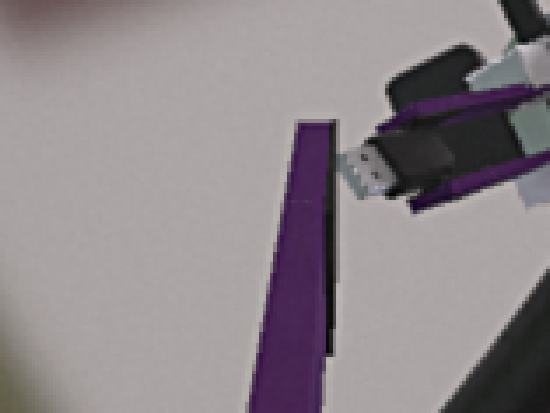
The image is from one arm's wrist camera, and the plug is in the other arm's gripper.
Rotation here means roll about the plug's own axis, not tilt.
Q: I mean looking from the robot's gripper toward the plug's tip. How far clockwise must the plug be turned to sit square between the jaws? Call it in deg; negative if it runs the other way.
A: -16
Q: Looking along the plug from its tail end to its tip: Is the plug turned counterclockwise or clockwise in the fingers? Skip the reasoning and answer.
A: clockwise
